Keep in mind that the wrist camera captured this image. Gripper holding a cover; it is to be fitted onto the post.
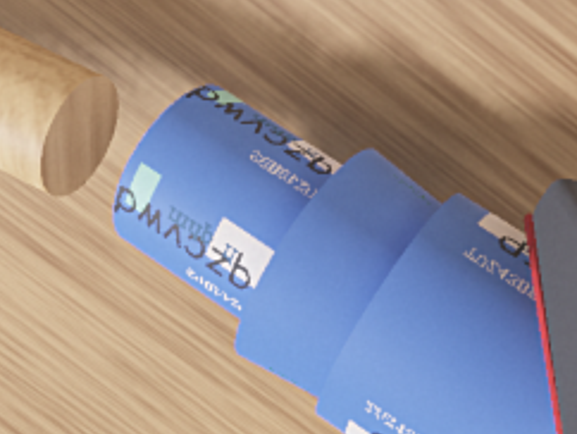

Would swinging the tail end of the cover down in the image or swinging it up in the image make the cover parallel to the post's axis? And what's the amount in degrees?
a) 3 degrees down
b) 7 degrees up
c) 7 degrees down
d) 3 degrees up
b

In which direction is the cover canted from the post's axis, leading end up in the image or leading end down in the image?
up

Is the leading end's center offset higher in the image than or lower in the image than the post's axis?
higher

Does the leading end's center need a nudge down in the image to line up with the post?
yes

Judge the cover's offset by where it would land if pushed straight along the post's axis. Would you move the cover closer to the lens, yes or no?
Yes

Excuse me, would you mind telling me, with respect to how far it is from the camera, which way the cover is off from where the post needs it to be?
Too far from the camera

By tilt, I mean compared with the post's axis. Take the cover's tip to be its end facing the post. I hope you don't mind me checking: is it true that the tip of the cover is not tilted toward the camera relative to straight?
Yes

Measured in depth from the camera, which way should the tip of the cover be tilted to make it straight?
Toward the camera

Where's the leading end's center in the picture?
[171, 163]

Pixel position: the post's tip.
[81, 137]

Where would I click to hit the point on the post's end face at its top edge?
[108, 78]

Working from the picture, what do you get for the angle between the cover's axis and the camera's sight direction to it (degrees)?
67 degrees

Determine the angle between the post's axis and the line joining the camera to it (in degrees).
63 degrees

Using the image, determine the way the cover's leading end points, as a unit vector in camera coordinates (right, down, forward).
[-0.82, -0.55, 0.17]

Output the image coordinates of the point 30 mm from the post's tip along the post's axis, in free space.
[331, 258]

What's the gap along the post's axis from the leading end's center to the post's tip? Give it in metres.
0.0098 m

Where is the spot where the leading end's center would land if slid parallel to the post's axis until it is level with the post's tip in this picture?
[93, 125]

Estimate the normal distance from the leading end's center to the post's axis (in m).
0.0022 m
